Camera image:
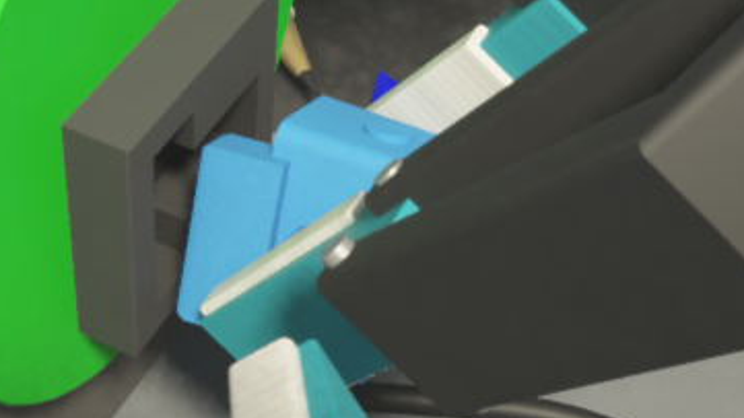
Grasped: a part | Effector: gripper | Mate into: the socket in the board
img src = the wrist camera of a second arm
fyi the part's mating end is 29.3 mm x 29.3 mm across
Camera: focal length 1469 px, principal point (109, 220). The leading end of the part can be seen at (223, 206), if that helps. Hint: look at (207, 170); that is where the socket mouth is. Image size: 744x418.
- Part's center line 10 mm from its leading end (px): (280, 223)
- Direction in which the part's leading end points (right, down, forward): [-0.89, -0.27, 0.38]
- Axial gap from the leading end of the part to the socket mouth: 2.9 mm
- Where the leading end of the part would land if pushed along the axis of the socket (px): (208, 200)
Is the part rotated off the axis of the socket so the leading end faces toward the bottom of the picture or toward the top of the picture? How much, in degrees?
Down, 5.6 deg
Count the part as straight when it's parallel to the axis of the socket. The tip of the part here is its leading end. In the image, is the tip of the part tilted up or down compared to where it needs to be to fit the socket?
down
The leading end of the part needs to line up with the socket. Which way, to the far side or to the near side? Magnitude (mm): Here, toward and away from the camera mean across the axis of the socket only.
Near side, 5.4 mm
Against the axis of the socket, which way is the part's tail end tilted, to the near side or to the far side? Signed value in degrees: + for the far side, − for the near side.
1.4
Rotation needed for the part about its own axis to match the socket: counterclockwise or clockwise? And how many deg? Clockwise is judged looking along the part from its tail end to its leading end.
Counterclockwise, 26.0 deg
